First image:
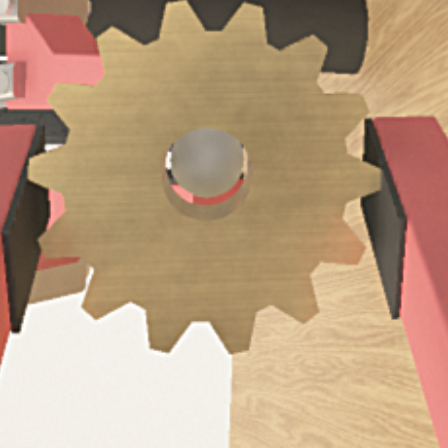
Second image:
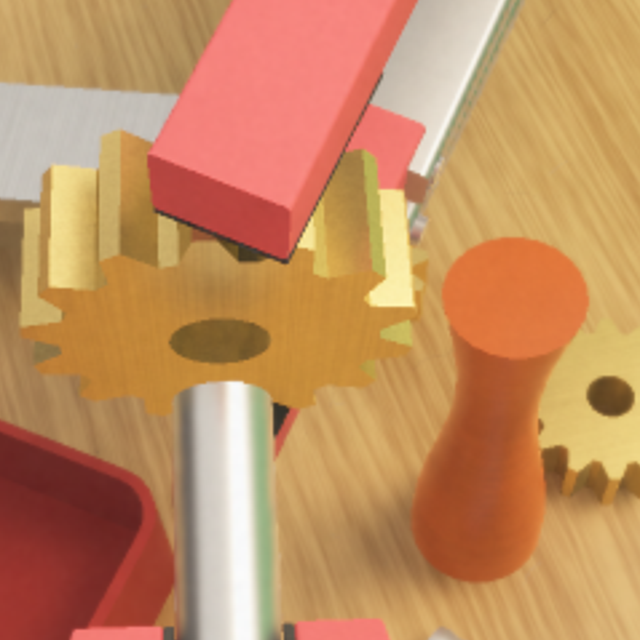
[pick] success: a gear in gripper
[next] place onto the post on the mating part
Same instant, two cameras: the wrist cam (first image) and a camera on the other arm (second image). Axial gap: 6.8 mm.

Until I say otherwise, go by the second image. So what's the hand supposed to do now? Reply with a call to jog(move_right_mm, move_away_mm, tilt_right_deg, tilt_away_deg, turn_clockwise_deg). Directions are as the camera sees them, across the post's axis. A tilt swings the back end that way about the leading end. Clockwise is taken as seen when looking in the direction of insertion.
jog(0.0, 0.0, 0, 0, 0)
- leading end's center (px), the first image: [207, 164]
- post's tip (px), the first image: [207, 159]
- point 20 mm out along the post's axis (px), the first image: [207, 174]
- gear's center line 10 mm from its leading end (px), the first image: [207, 171]
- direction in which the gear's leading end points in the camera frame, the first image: [-0.08, 0.11, 0.99]
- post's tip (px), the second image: [222, 402]
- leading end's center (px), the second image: [220, 341]
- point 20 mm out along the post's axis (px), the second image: [217, 229]
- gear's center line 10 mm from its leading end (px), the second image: [217, 256]
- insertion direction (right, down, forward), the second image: [0.04, 0.92, -0.38]
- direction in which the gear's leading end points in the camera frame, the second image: [0.04, 0.92, -0.38]
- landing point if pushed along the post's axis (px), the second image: [222, 402]
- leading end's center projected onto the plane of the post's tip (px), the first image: [207, 159]
